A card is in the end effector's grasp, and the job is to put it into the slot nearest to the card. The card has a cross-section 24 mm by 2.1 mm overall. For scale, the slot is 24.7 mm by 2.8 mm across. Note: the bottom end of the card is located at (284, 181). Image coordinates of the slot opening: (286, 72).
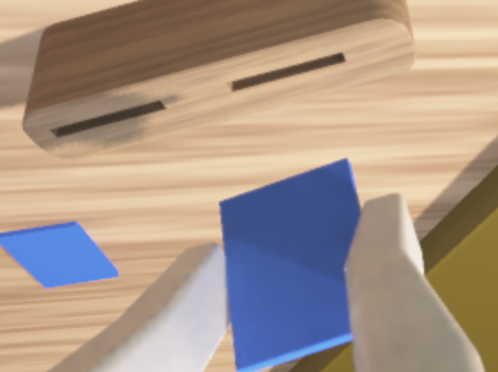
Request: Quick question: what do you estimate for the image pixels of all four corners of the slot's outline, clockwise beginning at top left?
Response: (226, 82), (342, 52), (346, 61), (231, 91)
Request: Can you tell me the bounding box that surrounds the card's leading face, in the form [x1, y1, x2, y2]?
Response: [218, 156, 350, 206]
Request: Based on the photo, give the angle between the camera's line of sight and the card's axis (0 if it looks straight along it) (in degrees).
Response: 55°
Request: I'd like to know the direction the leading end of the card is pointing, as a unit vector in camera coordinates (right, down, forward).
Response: [-0.23, -0.81, 0.54]
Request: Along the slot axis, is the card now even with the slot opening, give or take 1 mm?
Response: no
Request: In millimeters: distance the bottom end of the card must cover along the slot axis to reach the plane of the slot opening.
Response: 30 mm
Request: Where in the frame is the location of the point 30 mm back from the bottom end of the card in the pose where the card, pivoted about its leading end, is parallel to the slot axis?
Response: (291, 339)
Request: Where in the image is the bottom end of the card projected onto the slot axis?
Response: (292, 193)
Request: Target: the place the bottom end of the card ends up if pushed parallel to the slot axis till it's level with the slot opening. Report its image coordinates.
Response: (279, 59)
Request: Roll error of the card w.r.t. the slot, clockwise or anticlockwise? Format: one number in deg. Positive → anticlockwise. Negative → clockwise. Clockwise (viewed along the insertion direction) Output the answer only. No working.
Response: 2
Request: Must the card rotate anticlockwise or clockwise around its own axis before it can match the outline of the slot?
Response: clockwise
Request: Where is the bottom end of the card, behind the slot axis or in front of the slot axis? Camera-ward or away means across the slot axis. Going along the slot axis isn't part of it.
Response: in front
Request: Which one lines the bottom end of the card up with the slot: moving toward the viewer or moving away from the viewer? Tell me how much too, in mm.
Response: away, 4 mm
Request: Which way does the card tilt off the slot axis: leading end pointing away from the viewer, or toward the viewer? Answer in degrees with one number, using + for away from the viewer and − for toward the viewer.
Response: -1
